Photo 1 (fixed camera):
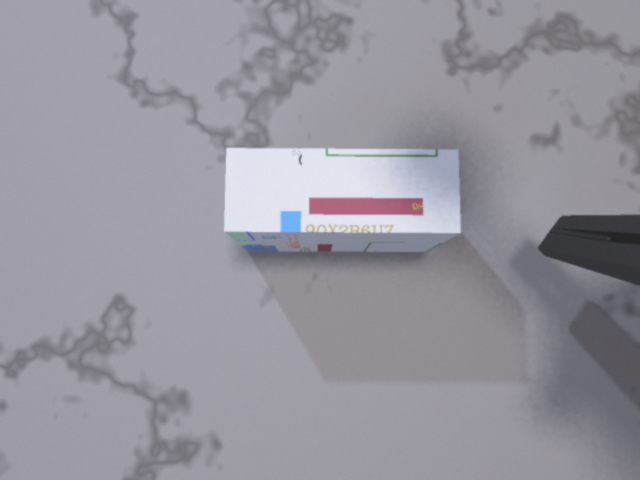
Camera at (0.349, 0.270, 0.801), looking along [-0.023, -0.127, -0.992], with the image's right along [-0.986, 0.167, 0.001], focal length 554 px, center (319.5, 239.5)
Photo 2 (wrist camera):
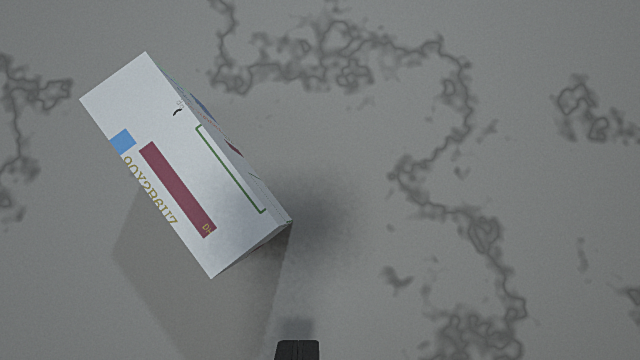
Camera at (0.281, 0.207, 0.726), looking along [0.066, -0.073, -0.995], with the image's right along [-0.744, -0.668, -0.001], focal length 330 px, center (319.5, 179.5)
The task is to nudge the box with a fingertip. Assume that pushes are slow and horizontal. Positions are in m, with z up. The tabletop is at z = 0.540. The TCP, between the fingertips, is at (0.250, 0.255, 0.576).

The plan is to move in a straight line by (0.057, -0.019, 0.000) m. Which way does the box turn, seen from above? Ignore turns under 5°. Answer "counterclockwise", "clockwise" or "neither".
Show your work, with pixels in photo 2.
The push goes from (298, 343) to (232, 223).
In photo 2, it goes mostly up.
The center of mass is at (206, 171).
The push's line passes through the center of mass.
Pushing up, through the center of mass, slides it with almost no turn.
Answer: neither

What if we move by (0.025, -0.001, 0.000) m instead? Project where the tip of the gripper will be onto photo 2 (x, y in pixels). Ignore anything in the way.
(257, 301)

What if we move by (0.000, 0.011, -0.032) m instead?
(289, 335)

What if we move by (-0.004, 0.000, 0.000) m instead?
(305, 350)
